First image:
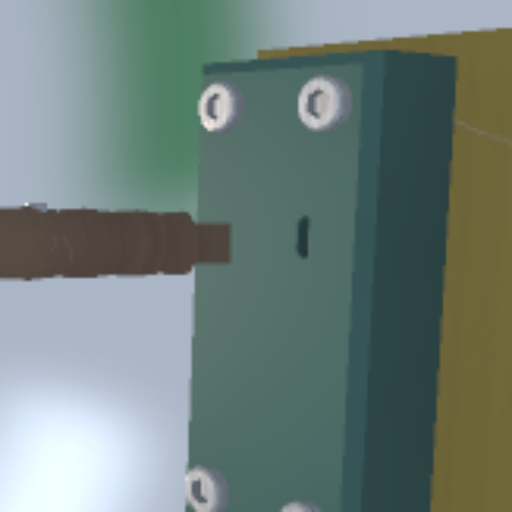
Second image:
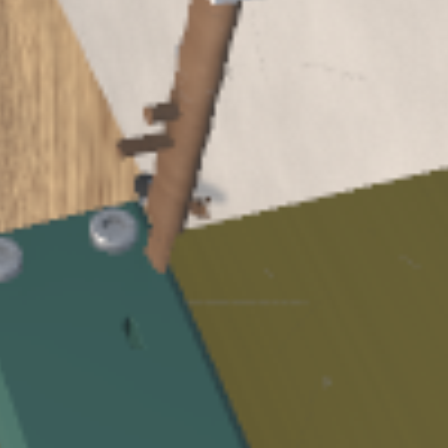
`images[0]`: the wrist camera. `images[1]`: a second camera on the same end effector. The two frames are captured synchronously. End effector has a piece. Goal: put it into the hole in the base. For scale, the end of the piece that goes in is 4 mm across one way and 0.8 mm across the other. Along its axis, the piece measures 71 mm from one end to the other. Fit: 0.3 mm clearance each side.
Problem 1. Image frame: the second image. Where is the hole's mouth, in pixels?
(132, 334)
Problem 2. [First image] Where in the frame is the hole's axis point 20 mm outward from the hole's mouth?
(167, 244)
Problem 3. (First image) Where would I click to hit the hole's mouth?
(302, 237)
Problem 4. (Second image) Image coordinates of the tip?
(154, 261)
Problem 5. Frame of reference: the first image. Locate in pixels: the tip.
(228, 243)
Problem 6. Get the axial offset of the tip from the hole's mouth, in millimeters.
13.4 mm
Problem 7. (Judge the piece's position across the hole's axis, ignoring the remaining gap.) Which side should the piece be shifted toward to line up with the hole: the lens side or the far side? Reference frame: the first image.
the far side
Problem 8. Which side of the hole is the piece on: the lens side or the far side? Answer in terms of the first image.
the lens side
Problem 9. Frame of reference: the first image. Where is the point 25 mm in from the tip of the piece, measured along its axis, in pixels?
(54, 243)
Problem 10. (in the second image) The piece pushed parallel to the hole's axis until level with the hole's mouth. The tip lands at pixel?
(147, 330)
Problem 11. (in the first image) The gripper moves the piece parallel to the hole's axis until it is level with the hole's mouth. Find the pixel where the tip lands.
(315, 238)
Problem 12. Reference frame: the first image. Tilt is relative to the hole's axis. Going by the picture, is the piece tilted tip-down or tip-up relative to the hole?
tip-down
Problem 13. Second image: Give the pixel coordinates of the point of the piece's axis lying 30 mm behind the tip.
(205, 45)
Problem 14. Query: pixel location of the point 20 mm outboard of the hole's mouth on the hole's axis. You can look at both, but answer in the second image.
(141, 226)
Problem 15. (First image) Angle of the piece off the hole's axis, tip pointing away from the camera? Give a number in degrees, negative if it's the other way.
8.1
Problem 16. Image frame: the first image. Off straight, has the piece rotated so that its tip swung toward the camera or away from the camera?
Away from the camera
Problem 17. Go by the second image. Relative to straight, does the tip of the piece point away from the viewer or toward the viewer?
toward
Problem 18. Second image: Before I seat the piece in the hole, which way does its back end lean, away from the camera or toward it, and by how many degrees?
Away from the camera, by 5.7 degrees.
